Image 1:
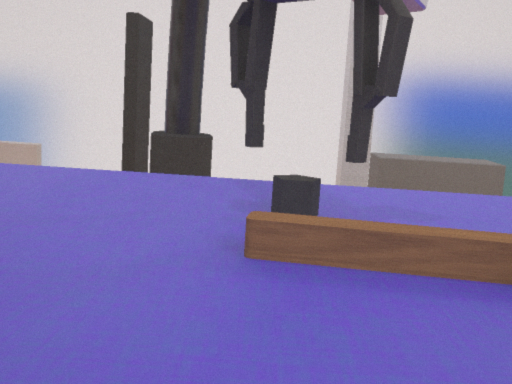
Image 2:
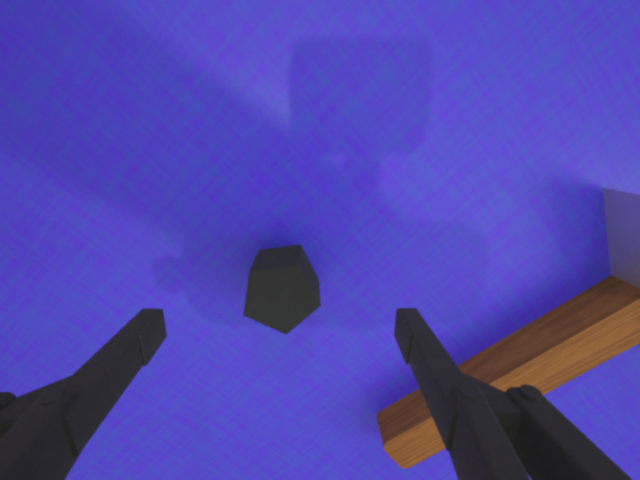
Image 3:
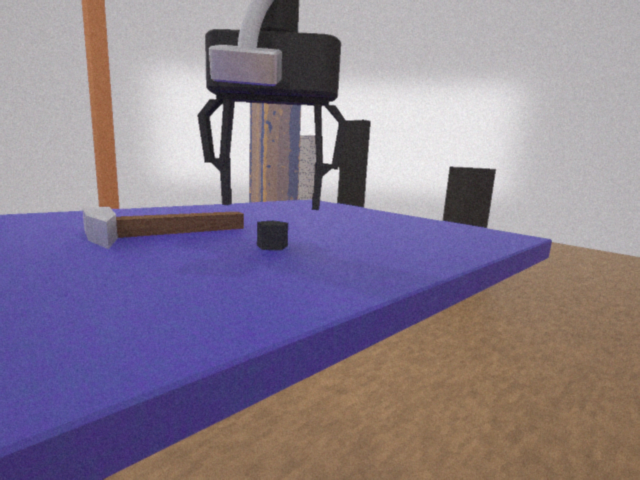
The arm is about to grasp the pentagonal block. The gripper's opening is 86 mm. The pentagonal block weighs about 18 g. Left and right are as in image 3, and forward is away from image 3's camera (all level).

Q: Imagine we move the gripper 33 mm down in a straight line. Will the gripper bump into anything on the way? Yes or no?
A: No
